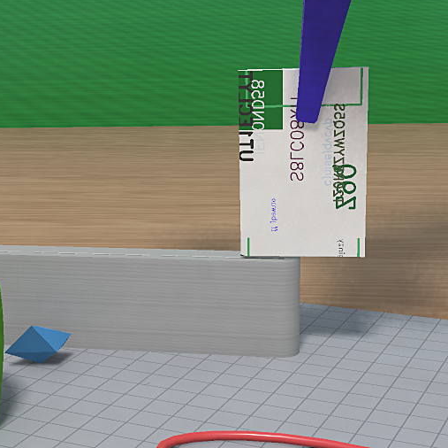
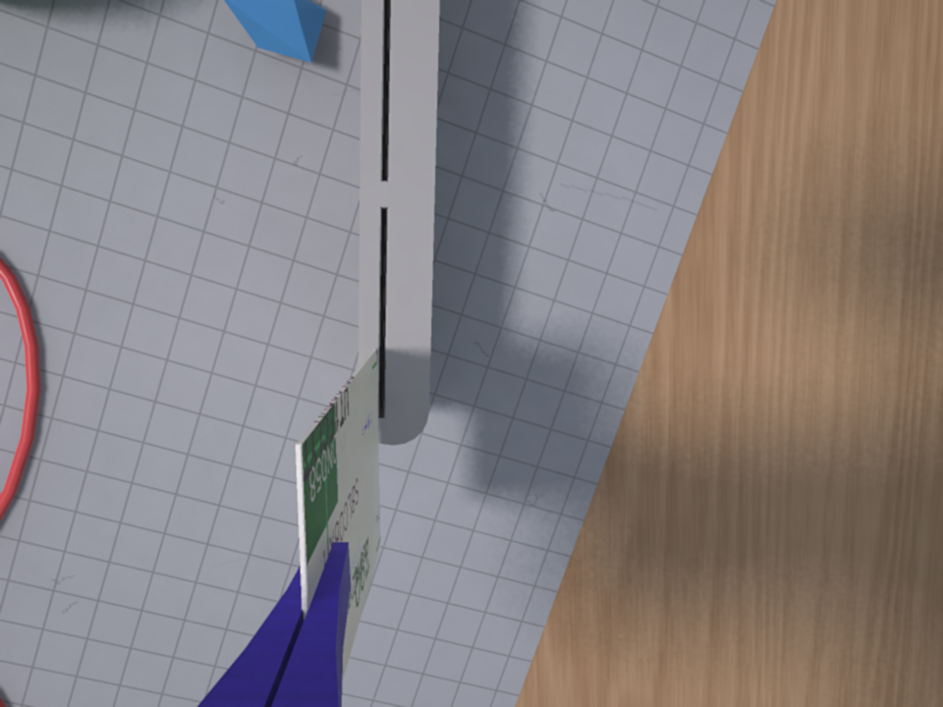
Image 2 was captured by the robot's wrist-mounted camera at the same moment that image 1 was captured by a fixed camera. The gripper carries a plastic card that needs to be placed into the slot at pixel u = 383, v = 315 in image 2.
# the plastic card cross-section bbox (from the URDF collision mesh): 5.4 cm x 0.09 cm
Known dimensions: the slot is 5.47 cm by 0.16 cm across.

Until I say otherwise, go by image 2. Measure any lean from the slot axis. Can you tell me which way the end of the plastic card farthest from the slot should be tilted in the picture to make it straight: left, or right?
Right
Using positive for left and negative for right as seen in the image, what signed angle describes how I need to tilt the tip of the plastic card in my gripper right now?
8°
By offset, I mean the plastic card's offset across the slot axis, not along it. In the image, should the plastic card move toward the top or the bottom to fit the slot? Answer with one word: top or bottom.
top
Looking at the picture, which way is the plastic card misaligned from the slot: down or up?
Down
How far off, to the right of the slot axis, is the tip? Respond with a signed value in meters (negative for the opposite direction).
-0.0023
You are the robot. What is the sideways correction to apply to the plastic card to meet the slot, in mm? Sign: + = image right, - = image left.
+2.3 mm
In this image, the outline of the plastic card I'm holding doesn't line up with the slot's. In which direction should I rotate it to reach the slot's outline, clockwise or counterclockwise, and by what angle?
Clockwise, 2°.
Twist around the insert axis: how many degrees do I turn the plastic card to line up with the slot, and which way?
2°, clockwise
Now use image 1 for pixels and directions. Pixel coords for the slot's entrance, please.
[222, 257]
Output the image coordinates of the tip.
[302, 256]
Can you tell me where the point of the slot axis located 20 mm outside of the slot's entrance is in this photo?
[222, 214]
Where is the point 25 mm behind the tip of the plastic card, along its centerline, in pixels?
[302, 203]
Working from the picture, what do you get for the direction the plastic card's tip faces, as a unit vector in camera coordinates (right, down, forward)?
[0.07, 0.95, 0.31]
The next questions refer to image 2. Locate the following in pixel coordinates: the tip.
[377, 450]
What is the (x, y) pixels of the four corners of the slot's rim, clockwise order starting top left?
[381, 210], [387, 210], [384, 415], [378, 415]
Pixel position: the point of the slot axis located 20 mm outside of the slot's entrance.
[384, 326]
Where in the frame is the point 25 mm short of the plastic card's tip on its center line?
[363, 481]
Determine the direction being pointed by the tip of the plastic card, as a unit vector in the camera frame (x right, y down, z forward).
[0.00, -0.17, 0.99]
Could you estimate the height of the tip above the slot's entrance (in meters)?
0.0016 m
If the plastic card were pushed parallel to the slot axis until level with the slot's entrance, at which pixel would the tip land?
[376, 448]
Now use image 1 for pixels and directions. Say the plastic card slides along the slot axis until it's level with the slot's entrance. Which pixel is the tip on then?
[302, 259]
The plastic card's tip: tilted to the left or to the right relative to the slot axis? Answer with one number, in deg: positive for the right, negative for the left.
1
